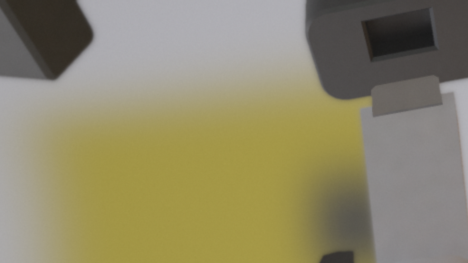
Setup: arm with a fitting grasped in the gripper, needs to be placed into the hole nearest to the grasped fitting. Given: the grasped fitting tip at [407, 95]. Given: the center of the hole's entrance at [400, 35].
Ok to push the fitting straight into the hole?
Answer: Yes. It's lined up and straight, so guide it straight in.

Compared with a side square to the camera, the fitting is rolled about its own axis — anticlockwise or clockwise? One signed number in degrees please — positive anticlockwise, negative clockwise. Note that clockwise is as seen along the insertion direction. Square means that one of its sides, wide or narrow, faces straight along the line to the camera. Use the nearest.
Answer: 4
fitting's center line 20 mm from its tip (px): [415, 171]
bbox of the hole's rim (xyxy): [364, 10, 435, 59]
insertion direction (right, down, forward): [-0.05, -0.78, 0.63]
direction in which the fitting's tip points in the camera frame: [-0.05, -0.78, 0.63]
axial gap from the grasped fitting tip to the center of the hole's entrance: 19 mm
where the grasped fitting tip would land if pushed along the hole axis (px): [401, 35]
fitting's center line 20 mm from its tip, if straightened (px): [415, 171]
